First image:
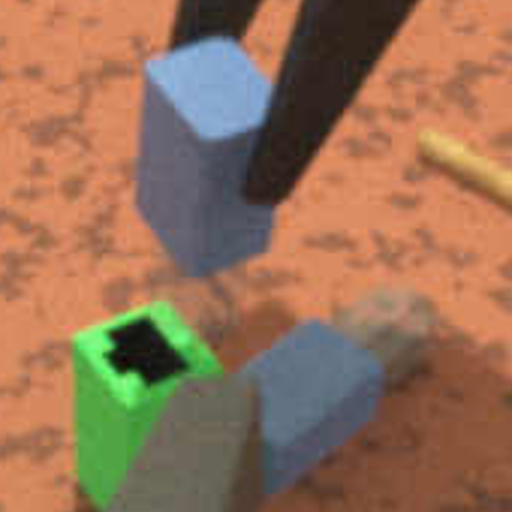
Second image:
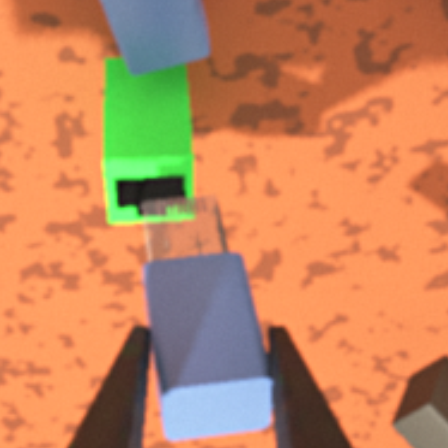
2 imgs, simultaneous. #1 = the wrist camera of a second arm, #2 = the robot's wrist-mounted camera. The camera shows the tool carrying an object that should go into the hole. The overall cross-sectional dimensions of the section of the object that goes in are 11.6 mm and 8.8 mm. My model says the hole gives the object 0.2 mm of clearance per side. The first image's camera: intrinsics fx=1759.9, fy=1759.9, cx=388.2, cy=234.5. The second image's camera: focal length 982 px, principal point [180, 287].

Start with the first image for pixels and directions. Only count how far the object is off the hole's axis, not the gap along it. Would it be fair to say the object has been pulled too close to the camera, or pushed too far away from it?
pulled

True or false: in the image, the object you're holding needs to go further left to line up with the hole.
True

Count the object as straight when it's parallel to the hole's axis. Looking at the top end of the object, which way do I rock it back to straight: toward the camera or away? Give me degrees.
Away from the camera, 4°

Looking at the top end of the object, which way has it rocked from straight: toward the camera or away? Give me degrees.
Toward the camera, 4°

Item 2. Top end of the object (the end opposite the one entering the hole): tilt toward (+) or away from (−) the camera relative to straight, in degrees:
4°

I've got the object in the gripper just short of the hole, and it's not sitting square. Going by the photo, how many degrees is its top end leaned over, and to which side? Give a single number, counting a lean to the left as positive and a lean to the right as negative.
-2°
